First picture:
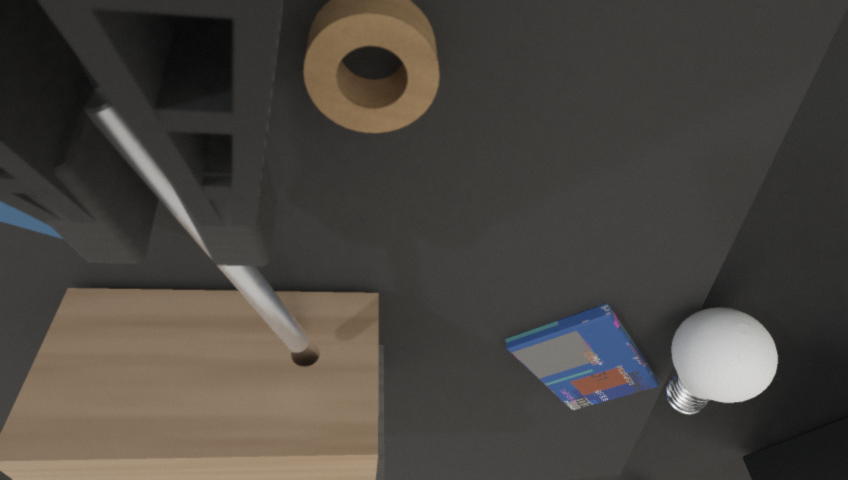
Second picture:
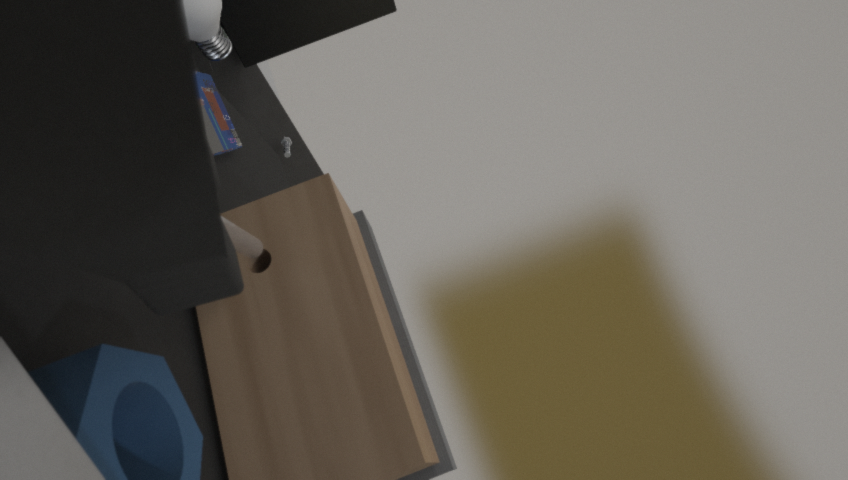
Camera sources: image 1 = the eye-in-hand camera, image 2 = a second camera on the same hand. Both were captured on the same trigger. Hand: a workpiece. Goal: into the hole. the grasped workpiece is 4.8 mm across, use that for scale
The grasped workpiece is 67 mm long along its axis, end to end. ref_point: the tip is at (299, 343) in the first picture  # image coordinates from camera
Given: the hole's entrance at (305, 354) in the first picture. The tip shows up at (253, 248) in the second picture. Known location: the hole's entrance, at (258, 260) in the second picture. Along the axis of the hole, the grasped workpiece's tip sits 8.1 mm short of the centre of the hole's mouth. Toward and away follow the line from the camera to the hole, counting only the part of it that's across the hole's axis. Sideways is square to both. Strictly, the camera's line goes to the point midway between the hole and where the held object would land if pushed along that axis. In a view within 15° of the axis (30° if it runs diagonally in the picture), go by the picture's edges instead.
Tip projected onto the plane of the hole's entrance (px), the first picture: (302, 361)
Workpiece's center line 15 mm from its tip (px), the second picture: (233, 237)
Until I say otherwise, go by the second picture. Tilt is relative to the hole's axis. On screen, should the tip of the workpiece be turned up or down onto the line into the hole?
down
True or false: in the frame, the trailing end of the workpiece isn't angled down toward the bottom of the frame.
False
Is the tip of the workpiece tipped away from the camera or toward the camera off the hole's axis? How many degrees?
Away, 15.8 degrees
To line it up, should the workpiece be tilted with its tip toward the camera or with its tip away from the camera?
Tilt it 15.8° with its tip toward the camera.
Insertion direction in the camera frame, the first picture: [-0.10, 0.66, 0.75]
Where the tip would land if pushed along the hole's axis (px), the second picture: (266, 260)
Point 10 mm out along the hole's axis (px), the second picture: (241, 245)
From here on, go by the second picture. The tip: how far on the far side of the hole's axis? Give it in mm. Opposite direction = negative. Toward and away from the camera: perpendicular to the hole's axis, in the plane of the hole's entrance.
-2
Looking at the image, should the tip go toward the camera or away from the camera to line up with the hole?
Away
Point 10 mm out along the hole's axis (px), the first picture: (302, 330)
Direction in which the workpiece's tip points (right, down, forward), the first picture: [0.16, 0.58, 0.80]
